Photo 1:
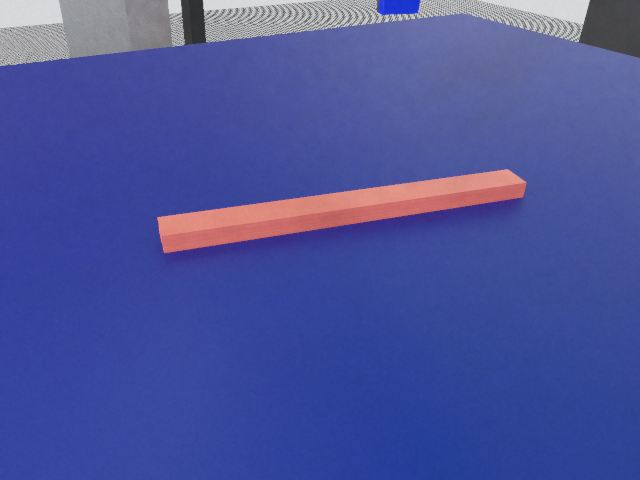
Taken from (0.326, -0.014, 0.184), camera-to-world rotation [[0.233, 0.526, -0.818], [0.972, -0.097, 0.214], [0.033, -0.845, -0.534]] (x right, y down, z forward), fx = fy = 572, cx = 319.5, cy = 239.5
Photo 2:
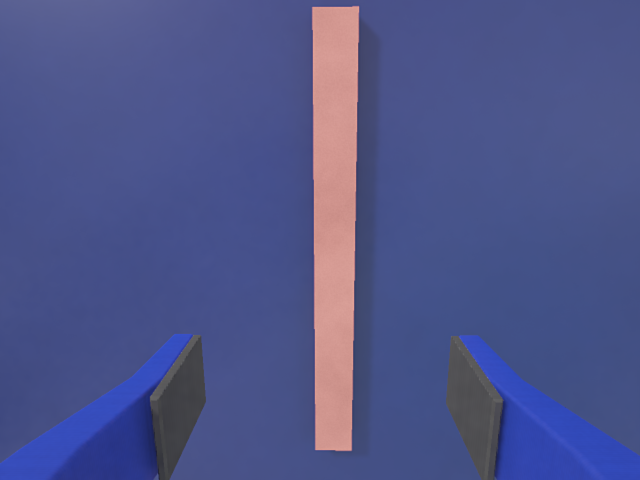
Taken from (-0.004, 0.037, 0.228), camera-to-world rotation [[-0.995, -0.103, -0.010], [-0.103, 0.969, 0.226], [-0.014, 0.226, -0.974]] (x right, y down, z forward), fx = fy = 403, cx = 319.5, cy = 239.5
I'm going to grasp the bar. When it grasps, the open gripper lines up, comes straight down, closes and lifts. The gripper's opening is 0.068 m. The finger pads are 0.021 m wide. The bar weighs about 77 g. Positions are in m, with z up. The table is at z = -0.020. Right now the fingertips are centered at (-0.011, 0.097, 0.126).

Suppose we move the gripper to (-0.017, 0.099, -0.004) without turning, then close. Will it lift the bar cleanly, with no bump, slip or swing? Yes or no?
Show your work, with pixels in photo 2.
Open fingertips: (279, 254) and (393, 255)
Their height above the table: 0.016 m
Way in: clear.
Between the pads: nothing. They close 0.003 m short of it.
Answer: No
